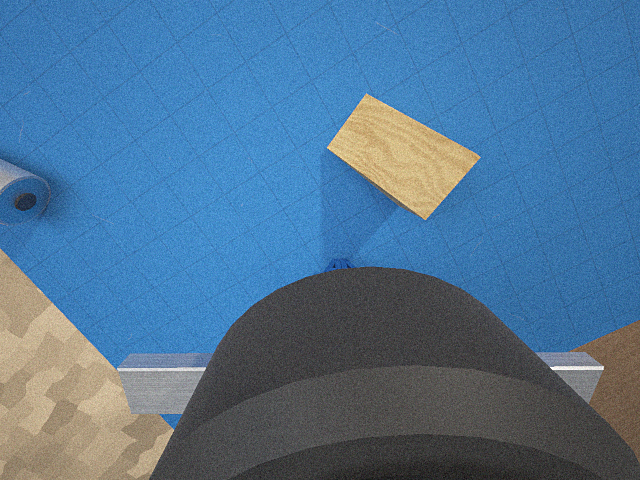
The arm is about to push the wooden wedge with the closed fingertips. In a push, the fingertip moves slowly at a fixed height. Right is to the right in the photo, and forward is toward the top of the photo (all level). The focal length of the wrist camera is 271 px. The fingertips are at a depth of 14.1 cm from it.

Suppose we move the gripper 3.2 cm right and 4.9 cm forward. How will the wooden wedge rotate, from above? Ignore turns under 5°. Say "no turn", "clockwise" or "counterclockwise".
counterclockwise
